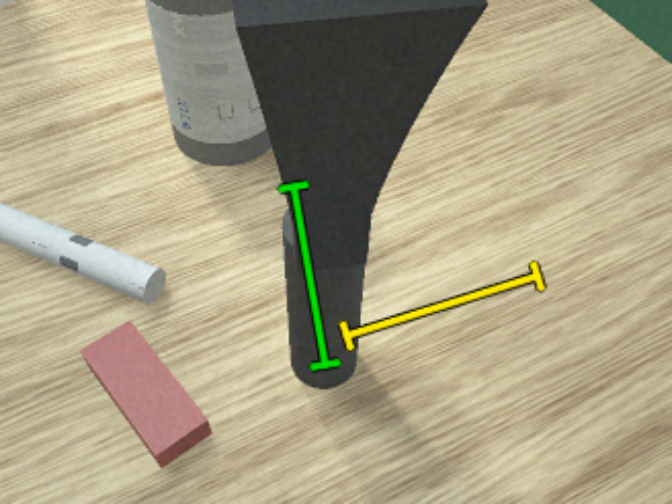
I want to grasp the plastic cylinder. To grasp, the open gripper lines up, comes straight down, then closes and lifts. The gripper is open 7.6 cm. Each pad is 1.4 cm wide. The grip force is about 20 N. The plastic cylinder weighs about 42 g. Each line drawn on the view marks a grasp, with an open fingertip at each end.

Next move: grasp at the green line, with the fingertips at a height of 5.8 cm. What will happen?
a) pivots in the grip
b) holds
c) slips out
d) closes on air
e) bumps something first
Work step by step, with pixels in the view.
Open fingertips: [293, 186] and [325, 364]
Way in: clear.
The fingers overlap it by 2.5 cm from their tips.
Width at the pads: 2.6 cm
Once gripped, the pads press on it head-on.
Weight: about 42 g
Center of mass: [324, 300], 0.6 cm horizontally from the middle of where it's gripped
The pads can hold that.
Answer: b
